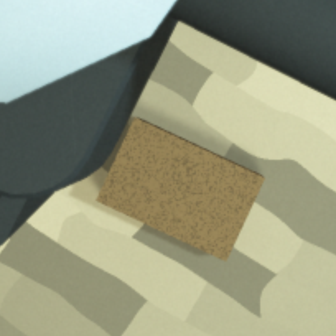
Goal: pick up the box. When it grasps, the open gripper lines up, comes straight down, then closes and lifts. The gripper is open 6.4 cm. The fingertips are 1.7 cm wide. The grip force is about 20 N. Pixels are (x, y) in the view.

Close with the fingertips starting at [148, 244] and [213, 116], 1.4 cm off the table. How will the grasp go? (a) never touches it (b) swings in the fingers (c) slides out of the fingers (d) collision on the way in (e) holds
e
